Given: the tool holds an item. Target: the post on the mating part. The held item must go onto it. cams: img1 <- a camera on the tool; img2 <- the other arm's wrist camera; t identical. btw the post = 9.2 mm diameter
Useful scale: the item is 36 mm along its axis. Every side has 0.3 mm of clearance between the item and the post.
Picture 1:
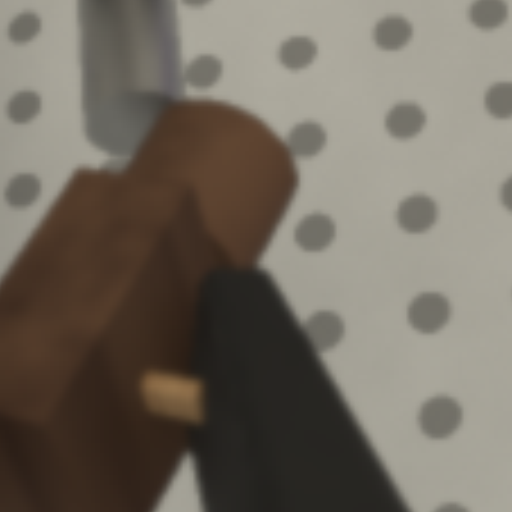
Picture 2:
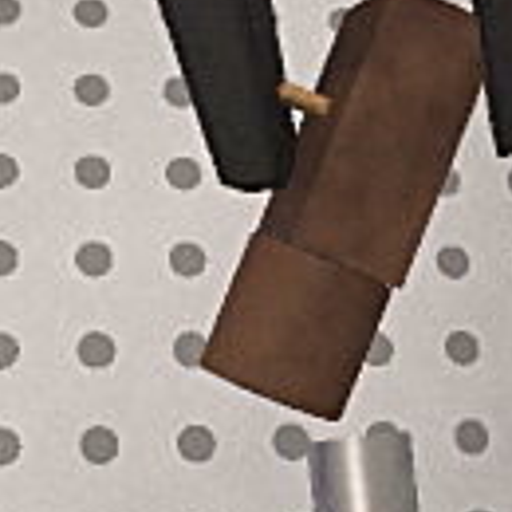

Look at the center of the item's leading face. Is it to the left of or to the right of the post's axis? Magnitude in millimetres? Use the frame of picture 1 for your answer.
right, 7.3 mm

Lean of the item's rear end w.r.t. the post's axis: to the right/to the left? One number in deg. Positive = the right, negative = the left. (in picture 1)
-28

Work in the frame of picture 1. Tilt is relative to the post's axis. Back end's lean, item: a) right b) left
b

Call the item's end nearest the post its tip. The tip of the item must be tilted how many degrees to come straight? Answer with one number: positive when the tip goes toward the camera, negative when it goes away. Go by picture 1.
+8°

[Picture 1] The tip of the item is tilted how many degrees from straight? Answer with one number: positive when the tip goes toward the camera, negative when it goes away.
-8°
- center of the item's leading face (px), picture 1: (225, 157)
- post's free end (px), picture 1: (136, 125)
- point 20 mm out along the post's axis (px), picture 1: (151, 325)
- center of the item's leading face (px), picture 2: (268, 393)
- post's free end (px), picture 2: (357, 437)
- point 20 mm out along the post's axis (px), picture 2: (331, 213)
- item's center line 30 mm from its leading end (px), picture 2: (397, 76)
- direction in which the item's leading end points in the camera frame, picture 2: [-0.38, 0.93, 0.01]
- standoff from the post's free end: 4.7 mm
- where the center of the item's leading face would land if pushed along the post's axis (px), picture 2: (274, 447)
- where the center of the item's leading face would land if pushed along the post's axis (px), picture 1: (220, 113)

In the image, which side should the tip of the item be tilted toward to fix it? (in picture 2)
Right
